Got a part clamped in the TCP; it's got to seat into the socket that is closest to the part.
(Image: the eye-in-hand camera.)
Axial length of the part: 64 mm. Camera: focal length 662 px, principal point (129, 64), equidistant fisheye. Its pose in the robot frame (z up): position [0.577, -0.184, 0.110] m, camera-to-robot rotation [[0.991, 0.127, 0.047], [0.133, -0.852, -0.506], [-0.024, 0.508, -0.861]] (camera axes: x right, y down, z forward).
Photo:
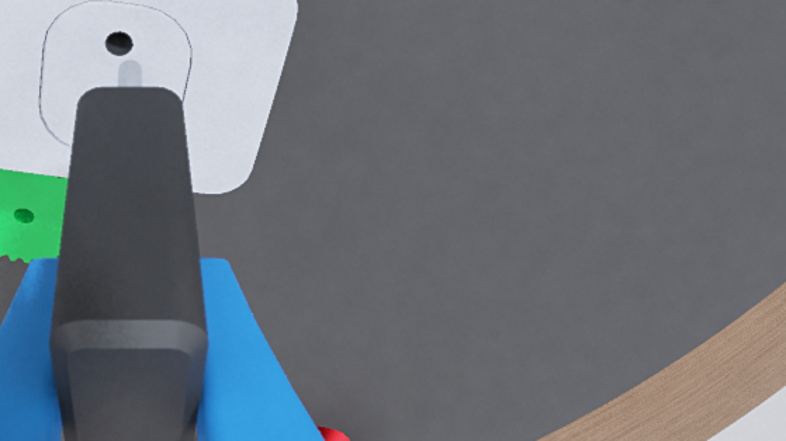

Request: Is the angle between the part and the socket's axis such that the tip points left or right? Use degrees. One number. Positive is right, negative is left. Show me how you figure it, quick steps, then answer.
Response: Tip at (130, 112)
50 mm back along its center line: (129, 327)
If it were straight, that would be at (121, 328)
The difference has a component of 7.9 px right
At about 7.7 px/mm, that's 7.9 / 7.7 = 1.0 mm
Its rear end leans asin(1.0 / 50) = 1° that way, so its tip points left
Answer: -1
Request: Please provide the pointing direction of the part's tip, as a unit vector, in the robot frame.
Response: [-0.02, -0.01, -1.00]
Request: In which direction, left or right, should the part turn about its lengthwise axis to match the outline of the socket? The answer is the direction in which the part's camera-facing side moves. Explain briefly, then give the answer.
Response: Across its tip, its midline runs from (119, 112) to (141, 112)
Matched to the socket, that would run from (119, 110) to (141, 113)
So it's rolled about 8° left
Answer: Right
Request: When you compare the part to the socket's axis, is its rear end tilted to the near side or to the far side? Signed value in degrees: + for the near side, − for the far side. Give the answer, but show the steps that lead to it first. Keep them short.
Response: If it were straight, the part would be seen about 35° from end-on
It's seen about 34° from end-on
Its rear end leans 35 - 34 = 1° to the near side, so its tip points to the far side
Answer: 1
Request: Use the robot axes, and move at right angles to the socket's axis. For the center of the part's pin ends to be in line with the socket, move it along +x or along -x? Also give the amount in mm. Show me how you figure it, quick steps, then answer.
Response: Move right ≈ -3.6 mm, along [1.00, 0.08, 0.00]
Move to the far side ≈ 0.5 mm, along [0.08, -1.00, 0.00]
x: -3.6 × 1.0 + 0.5 × 0.08 = -3.6 mm
Answer: -x, 3.6 mm
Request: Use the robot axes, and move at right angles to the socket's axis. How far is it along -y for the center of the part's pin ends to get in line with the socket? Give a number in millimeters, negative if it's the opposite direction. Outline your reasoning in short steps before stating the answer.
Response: Move right ≈ -3.6 mm, along [1.00, 0.08, 0.00]
Move to the far side ≈ 0.5 mm, along [0.08, -1.00, 0.00]
y: -3.6 × 0.08 + 0.5 × -1.0 = -0.8 mm
Answer: 0.8
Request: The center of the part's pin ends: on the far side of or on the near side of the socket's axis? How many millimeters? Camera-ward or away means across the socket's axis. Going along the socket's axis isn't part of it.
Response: Near side, 0.5 mm
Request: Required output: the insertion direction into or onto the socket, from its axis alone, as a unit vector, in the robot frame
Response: [0.00, 0.00, -1.00]
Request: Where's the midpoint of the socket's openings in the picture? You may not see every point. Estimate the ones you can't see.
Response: (113, 84)
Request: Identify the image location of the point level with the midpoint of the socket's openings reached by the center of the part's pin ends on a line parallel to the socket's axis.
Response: (131, 83)
